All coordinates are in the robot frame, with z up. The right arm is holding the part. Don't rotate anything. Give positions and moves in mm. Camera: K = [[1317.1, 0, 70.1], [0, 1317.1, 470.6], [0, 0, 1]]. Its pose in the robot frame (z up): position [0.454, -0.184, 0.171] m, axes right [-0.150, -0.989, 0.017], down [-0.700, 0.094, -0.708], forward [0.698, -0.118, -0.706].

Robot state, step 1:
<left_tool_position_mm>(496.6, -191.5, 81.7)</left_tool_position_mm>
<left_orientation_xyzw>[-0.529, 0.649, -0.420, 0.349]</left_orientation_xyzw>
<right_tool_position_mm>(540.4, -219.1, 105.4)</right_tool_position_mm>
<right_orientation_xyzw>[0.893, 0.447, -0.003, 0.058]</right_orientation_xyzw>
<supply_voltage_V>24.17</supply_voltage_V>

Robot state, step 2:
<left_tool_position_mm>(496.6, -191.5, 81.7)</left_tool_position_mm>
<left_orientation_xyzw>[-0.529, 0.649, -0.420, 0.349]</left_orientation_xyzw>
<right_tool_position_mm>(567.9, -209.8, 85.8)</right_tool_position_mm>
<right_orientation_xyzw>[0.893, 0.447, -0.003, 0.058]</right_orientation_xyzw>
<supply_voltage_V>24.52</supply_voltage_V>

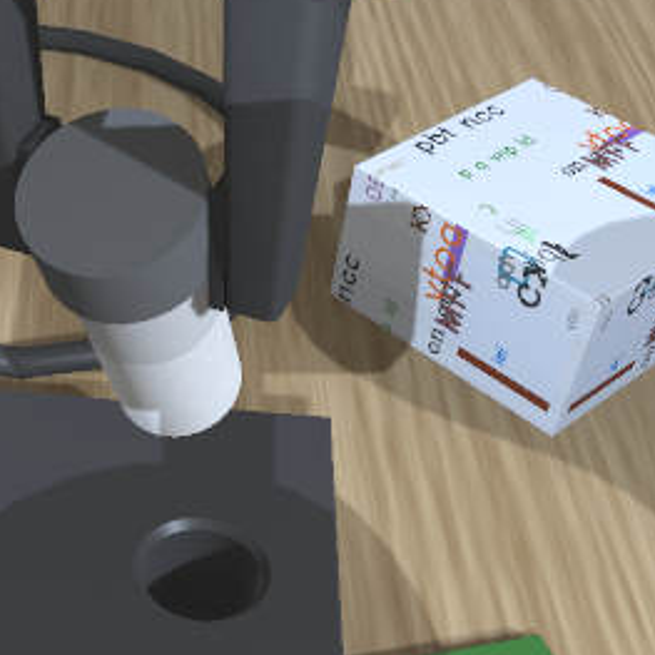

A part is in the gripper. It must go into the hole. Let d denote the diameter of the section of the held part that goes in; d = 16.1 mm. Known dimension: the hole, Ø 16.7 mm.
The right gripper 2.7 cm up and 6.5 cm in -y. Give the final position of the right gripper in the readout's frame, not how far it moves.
(567.9, -274.8, 112.8)
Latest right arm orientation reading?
[0.893, 0.447, -0.003, 0.058]
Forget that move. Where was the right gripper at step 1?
(540.4, -219.1, 105.4)
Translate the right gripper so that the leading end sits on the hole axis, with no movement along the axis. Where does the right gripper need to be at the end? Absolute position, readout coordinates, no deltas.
(558.9, -213.1, 85.8)
